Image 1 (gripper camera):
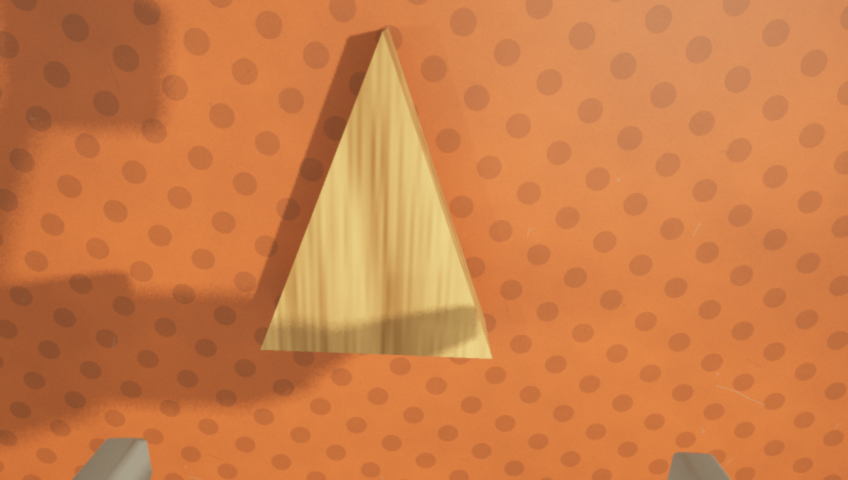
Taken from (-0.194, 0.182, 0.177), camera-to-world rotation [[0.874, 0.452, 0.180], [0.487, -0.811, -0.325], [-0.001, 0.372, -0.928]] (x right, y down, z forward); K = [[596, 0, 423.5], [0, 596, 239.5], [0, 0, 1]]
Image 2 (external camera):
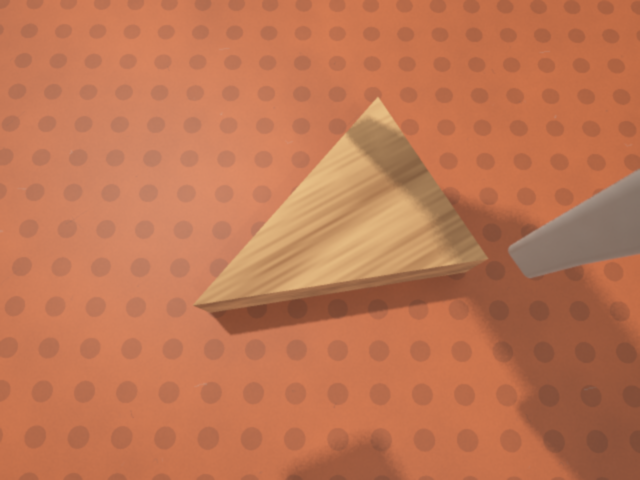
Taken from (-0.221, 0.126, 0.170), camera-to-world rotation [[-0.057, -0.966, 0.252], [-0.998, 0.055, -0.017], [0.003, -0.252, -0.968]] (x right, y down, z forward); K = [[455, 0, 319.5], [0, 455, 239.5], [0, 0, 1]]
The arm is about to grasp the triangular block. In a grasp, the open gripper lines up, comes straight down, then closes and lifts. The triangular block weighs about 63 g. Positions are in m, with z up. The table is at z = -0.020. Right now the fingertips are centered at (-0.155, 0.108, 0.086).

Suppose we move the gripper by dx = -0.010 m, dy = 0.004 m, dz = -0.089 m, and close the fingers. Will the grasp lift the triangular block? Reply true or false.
true
